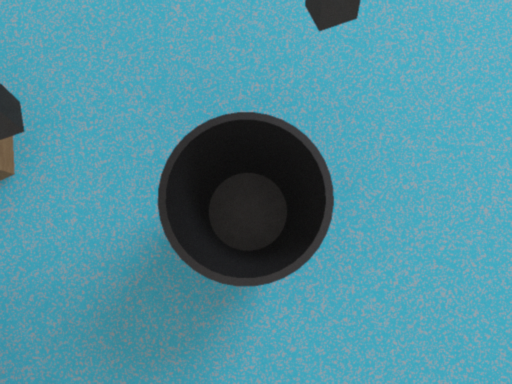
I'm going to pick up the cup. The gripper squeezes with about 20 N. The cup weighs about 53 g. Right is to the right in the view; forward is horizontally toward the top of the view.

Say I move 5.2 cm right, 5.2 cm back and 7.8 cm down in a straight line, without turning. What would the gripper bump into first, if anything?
The cup
